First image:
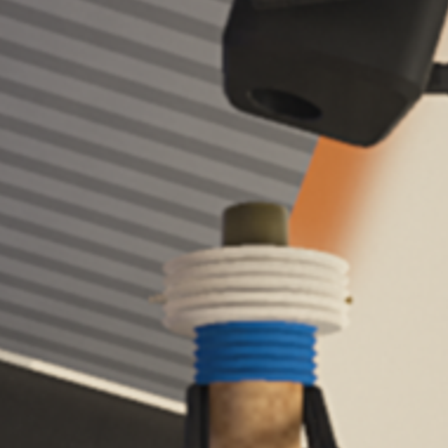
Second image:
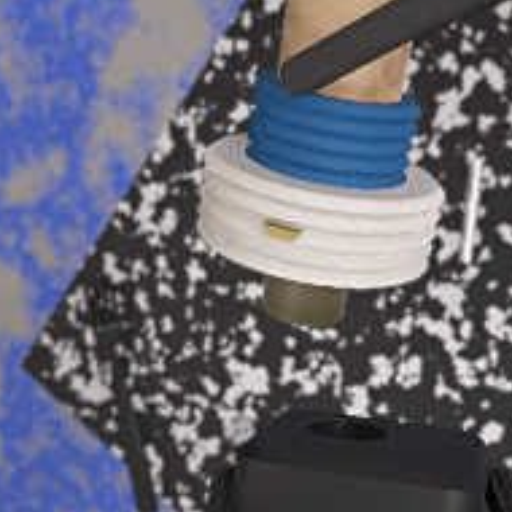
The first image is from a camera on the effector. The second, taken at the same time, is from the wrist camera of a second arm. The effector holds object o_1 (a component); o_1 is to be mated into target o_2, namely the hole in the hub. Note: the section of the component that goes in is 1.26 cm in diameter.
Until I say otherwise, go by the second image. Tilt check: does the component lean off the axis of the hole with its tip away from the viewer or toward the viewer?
Away
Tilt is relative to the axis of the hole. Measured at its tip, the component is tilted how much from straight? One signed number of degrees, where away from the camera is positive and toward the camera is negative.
+18°
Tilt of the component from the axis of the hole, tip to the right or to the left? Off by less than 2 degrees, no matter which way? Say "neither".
Left
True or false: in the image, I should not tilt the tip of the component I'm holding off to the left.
True
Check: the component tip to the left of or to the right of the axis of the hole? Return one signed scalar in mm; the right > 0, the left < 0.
-9
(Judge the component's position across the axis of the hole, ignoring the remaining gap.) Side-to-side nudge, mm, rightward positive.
9 mm
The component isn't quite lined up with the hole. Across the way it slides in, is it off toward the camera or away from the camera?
away
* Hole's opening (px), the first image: (285, 105)
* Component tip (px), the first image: (254, 212)
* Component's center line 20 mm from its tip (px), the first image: (255, 319)
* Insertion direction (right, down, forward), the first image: [0.29, -0.96, -0.02]
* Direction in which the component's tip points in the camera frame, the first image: [0.01, -0.99, 0.14]
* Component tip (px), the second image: (302, 309)
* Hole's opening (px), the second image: (347, 428)
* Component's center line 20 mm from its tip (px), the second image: (324, 177)
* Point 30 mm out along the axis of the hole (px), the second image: (367, 230)
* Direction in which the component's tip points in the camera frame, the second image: [-0.16, 0.83, 0.53]
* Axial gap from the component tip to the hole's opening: 18 mm
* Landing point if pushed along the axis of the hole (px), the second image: (292, 421)
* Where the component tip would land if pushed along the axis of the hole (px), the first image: (283, 120)
